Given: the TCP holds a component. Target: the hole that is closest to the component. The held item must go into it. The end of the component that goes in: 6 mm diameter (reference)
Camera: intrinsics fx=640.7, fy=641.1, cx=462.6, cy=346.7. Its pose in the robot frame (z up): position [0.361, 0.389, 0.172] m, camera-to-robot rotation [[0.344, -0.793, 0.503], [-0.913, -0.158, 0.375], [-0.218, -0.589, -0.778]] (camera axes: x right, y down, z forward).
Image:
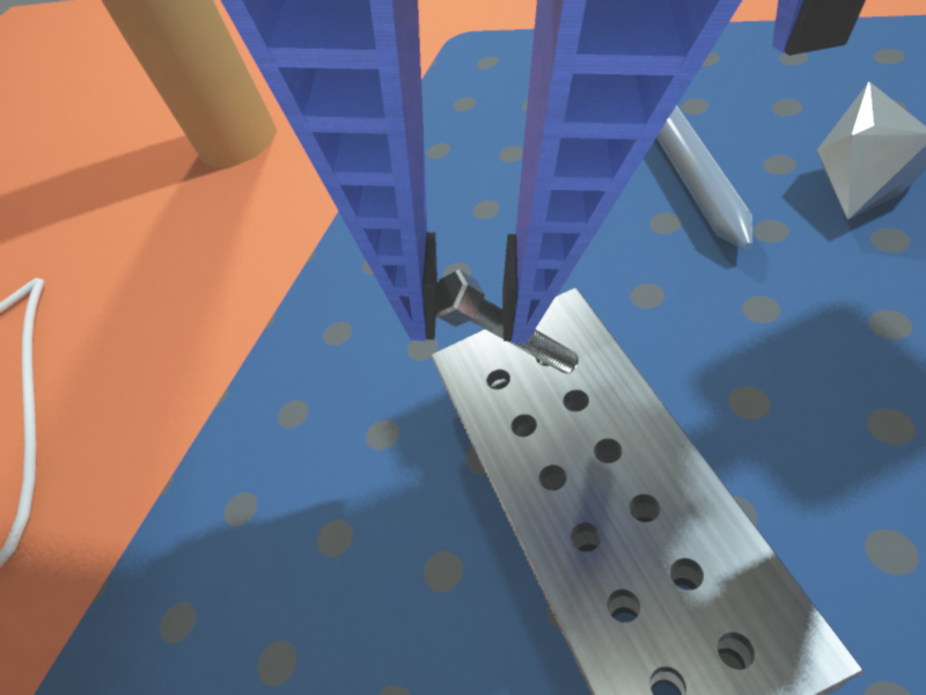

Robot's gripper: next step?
Swing the component's rear end 31° right and 6° to the far side, pivoting on its tip. Move the component 0.6 mm to the near side. Then guide it straight in.

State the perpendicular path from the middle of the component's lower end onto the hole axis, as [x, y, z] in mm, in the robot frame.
[-0.5, -0.4, 0.0]

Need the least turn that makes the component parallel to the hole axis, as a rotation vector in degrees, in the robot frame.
[27, 17, 0]

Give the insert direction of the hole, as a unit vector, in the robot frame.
[0.00, 0.00, -1.00]

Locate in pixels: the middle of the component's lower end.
[569, 362]

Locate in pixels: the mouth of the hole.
[575, 400]

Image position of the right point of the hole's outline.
[589, 398]

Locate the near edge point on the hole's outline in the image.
[577, 411]

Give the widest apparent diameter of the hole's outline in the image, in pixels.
27 px

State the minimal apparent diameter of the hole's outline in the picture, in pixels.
22 px

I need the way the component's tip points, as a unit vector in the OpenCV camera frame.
[0.69, 0.35, 0.63]

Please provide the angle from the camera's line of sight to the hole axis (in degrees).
32°

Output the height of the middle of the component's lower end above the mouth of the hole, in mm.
16.6 mm

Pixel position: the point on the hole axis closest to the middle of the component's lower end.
[570, 364]

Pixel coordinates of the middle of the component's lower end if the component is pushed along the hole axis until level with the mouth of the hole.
[575, 398]
